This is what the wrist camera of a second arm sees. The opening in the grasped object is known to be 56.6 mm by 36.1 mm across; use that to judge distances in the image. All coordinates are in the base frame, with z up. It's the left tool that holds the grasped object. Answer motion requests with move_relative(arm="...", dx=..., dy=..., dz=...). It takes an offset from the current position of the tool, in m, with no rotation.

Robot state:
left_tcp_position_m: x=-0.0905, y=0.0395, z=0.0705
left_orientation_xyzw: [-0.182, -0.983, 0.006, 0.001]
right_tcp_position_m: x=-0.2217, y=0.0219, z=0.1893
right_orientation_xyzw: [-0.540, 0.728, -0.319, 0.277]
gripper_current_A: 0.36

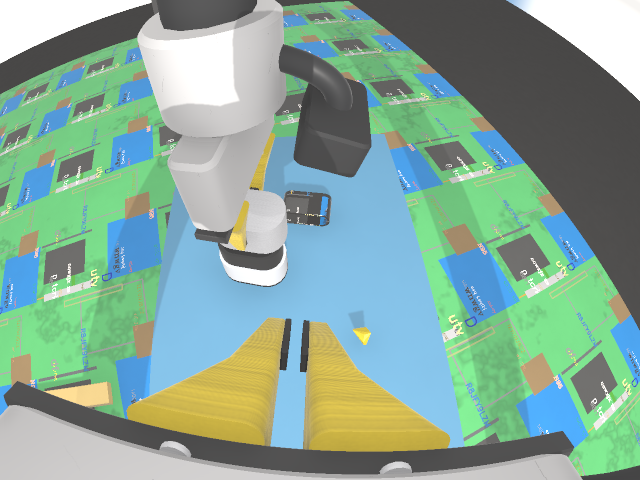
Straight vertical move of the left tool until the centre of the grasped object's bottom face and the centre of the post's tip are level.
move_relative(arm="left", dx=0.0000, dy=0.0000, dz=-0.0114)
